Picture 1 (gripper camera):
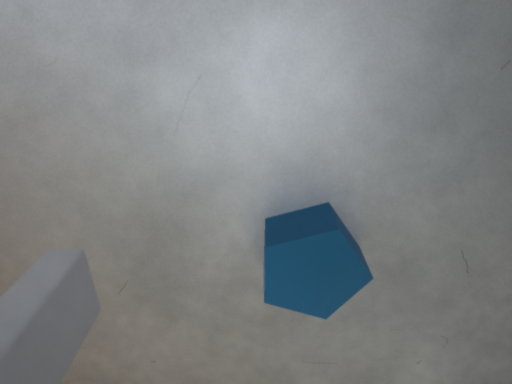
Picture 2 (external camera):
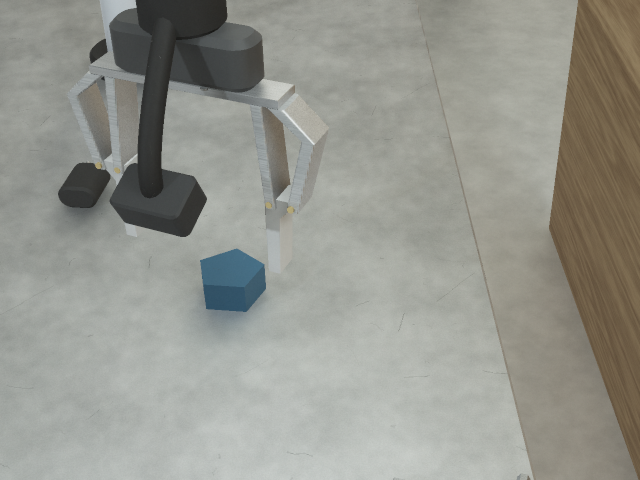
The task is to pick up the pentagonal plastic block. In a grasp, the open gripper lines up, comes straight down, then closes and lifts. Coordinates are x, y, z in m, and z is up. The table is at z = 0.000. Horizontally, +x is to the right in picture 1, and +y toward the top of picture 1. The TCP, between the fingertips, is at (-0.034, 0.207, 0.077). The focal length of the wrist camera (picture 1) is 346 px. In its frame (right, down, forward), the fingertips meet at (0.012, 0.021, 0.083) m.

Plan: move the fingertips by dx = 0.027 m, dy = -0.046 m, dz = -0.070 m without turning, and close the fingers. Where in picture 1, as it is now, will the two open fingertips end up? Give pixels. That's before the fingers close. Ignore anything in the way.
(231, 257) and (446, 256)

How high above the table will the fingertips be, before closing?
0.008 m

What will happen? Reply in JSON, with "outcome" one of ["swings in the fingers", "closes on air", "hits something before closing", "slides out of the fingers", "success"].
{"outcome": "success"}
